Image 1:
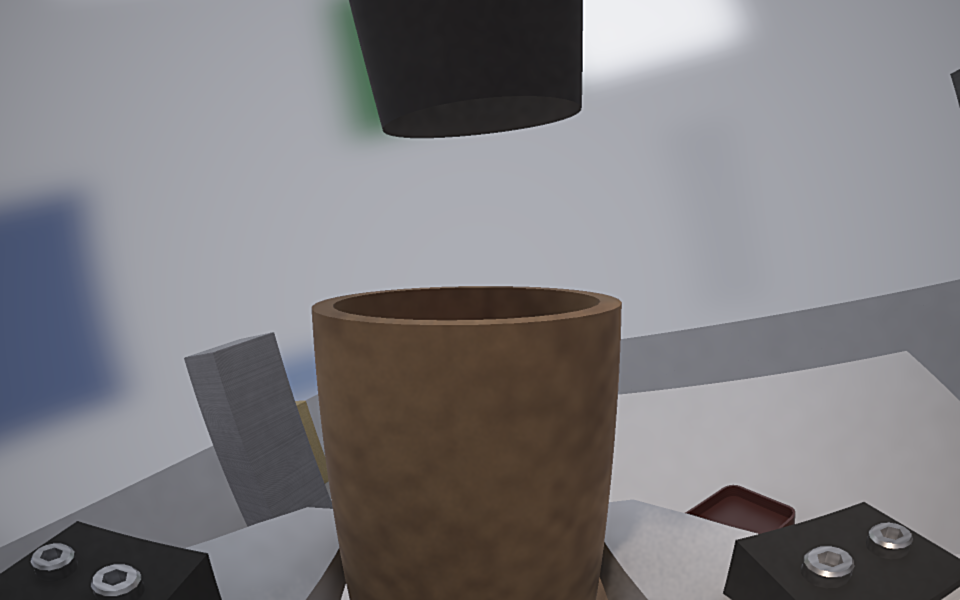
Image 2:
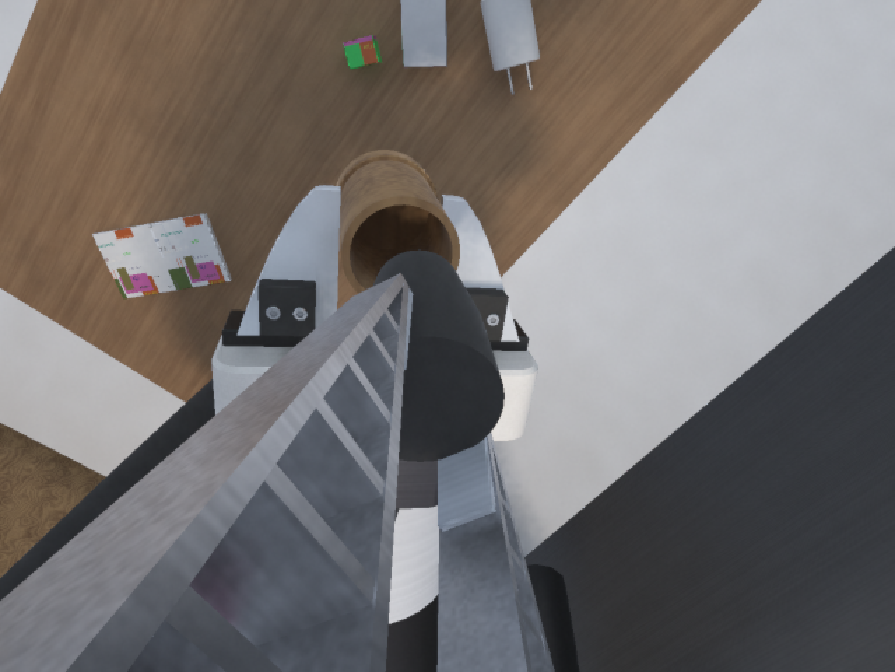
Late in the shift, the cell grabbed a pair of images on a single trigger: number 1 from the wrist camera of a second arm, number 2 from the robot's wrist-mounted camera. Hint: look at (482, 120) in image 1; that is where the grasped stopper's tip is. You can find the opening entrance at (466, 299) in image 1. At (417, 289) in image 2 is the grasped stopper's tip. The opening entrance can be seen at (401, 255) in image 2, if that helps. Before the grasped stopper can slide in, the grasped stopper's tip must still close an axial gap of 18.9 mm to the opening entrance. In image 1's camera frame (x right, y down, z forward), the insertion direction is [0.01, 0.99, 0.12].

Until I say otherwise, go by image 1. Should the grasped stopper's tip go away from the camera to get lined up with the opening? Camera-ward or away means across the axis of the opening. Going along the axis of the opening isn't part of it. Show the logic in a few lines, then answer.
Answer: Image 1: leading end at (482, 120), opening at (466, 299)
Image 2: leading end at (417, 289), opening at (401, 255)
Let g be the gap along the axis, d the offset away from image 1's camera, and s the offset to the right in image 1
s ≈ 1.9 mm
In image 1 it looks 18.6 mm out along the axis: 0.99 g + 0.11 d = 18.6
In image 2 it looks 8.8 mm out along the axis: 0.37 g - 0.86 d + 0.35 s = 8.8
Solving: g = 18.9 mm, d = -1.3 mm
=> Yes

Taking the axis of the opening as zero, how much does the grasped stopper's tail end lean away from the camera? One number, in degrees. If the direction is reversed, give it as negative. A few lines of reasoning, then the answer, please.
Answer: If it were straight, the grasped stopper would be seen about 105° from end-on
It's seen about 100° from end-on
Its tail end leans 105 - 100 = 5° towards the camera, so its leading end points away from the camera
=> -5

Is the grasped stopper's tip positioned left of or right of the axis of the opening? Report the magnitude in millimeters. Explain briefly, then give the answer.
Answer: Leading end at (482, 120), opening at (466, 299)
Gap along the axis ≈ 18.9 mm
Pushed straight in, it lands at (484, 300)
Its miss has a component of 18.3 px right
Scale that way ≈ 9.55 px/mm
Offset = 18.3 / 9.55 = 1.9 mm
=> Right, 1.9 mm

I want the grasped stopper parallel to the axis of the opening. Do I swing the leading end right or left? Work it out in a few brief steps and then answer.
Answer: Leading end at (482, 120)
10 mm back along its center line: (471, 32)
If it were straight, that would be at (480, 34)
The difference has a component of 9.4 px left
At about 9.34 px/mm, that's 9.4 / 9.34 = 1.0 mm
Its tail end leans asin(1.0 / 10) = 6° that way, so its leading end points right
=> Left
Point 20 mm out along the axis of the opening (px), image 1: (464, 113)
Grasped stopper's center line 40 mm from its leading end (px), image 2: (423, 394)
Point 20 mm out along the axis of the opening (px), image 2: (411, 286)
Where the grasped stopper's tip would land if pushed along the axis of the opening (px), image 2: (408, 260)

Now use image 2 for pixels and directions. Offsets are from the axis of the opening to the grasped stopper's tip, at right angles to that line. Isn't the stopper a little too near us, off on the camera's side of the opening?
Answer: No

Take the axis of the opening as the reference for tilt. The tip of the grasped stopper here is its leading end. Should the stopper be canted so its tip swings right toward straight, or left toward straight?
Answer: Left

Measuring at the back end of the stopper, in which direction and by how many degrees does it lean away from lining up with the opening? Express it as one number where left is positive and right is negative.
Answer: +7°
